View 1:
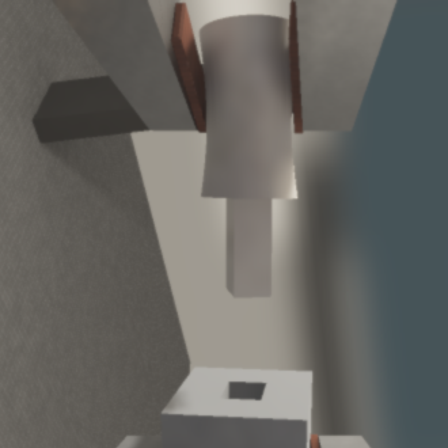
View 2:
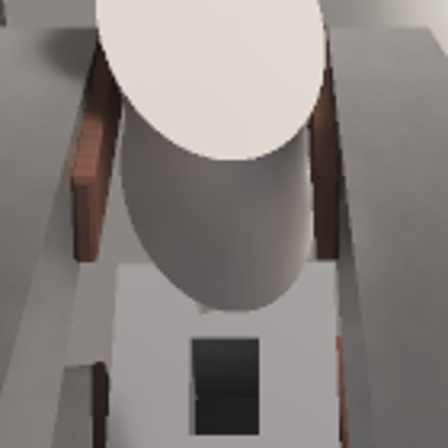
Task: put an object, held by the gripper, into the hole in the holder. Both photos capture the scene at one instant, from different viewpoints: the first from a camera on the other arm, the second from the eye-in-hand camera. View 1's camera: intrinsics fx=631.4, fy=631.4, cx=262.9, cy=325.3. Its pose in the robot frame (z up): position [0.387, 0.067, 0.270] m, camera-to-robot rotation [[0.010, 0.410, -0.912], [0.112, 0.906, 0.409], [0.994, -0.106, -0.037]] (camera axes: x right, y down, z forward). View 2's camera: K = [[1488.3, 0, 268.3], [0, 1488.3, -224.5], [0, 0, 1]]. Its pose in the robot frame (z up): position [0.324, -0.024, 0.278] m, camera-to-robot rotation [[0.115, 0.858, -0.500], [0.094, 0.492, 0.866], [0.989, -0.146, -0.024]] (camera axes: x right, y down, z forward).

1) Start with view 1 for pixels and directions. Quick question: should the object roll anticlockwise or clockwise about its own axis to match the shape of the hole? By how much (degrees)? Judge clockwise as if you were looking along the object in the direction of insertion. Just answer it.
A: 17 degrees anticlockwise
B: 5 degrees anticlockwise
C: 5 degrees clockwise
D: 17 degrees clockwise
D

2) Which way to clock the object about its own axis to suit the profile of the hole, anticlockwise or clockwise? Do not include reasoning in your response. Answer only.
Clockwise

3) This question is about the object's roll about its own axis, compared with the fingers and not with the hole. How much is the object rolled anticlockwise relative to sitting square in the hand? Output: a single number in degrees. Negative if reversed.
17

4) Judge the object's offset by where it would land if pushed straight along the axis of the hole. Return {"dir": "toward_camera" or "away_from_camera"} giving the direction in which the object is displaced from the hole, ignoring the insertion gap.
{"dir": "away_from_camera"}

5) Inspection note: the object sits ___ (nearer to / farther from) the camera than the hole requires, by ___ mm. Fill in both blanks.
Farther from, 5.1 mm
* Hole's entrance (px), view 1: (244, 390)
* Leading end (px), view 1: (247, 293)
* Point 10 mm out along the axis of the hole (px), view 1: (244, 325)
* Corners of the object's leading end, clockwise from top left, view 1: (226, 289), (260, 288), (271, 297), (233, 298)
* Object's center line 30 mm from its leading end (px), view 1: (248, 87)
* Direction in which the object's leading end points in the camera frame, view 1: [-0.01, 0.98, 0.22]
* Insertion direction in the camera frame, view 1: [-0.01, 0.98, 0.22]
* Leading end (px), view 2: (220, 261)
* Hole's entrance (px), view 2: (224, 385)
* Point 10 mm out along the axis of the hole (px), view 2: (221, 341)
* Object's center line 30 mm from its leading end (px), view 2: (211, 73)
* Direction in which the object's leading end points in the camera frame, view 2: [0.00, 0.67, 0.75]
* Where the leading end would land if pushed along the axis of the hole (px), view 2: (223, 327)
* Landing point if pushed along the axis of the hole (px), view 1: (247, 380)
